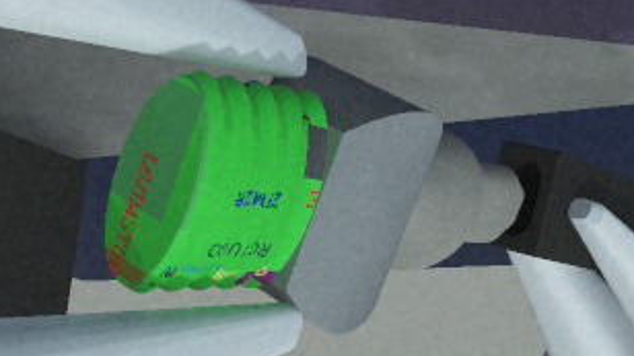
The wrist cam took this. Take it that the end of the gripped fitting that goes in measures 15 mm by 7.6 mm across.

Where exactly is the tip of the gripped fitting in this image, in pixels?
[510, 205]
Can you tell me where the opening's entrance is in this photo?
[518, 197]
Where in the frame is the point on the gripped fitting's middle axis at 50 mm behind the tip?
[351, 194]
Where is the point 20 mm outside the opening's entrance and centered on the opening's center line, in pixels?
[465, 181]
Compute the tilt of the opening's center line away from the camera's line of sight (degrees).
31°
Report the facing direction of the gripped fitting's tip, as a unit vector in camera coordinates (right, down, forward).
[0.53, 0.04, 0.85]
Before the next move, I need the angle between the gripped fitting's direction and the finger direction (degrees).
0°
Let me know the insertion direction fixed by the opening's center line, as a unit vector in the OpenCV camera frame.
[0.54, 0.15, 0.83]
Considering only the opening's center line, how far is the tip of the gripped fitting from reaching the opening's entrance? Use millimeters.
7.6 mm
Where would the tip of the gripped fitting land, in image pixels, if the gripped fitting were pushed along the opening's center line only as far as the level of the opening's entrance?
[529, 210]
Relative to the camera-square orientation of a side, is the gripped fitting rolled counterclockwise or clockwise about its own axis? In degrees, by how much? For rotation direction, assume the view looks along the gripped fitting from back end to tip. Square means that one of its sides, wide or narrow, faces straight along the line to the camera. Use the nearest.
Clockwise, 21°
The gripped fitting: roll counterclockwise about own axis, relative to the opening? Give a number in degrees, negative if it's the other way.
-12
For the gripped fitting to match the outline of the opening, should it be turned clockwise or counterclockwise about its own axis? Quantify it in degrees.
Counterclockwise, 12°
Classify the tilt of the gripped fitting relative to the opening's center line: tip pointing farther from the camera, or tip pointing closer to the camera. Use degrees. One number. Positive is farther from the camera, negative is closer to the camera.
2
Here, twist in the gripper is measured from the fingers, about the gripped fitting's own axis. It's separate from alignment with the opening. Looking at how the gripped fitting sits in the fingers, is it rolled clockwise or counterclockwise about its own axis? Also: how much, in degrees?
Clockwise, 24°
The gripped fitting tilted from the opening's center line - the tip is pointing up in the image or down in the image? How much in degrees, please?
Up, 6°
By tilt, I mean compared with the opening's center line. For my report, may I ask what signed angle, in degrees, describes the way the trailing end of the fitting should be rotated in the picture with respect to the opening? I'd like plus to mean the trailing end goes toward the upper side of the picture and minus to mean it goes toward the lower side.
+6°
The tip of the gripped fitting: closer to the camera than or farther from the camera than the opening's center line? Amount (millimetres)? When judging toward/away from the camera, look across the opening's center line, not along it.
Closer, 3.1 mm
